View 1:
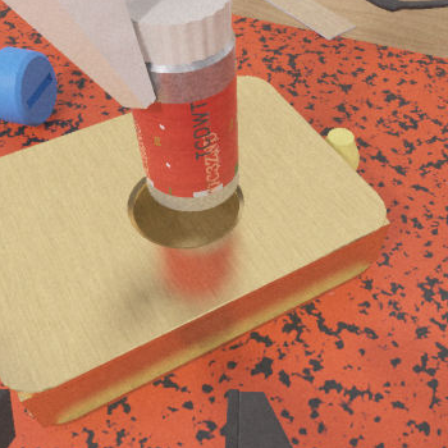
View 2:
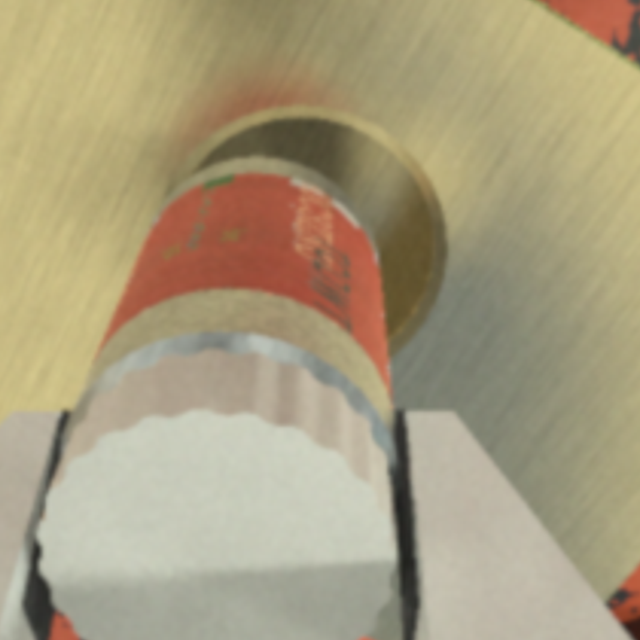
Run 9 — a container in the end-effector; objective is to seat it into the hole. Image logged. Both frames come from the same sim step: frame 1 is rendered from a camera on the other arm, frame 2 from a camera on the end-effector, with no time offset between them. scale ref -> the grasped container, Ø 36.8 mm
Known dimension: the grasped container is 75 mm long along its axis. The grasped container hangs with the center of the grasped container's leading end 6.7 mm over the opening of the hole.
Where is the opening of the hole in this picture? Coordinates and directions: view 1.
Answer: (186, 202)
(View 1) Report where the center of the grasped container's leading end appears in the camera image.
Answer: (193, 181)
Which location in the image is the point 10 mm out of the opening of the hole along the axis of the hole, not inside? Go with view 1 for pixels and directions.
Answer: (184, 185)
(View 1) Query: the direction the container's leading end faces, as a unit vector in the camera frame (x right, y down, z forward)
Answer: [0.01, 0.61, 0.80]
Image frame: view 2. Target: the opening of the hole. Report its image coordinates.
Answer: (301, 256)
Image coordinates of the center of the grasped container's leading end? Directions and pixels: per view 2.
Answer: (261, 270)
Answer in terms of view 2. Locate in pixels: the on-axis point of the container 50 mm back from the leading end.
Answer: (237, 433)
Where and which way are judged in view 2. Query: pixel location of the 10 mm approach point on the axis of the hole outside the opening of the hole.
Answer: (301, 278)
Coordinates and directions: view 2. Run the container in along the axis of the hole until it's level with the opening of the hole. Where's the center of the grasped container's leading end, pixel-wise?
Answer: (263, 255)
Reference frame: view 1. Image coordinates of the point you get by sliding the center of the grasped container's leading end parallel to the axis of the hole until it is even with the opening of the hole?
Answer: (194, 193)
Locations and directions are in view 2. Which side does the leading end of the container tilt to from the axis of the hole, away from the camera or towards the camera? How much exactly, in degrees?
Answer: Towards, 2°
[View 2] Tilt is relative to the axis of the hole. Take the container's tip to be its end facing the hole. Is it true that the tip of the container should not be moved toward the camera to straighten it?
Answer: Yes
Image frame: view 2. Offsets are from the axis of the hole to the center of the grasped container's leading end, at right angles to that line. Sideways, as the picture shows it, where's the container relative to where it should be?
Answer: Too far left
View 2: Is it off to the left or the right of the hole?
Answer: left
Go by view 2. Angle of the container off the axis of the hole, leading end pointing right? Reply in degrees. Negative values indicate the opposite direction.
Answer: 1
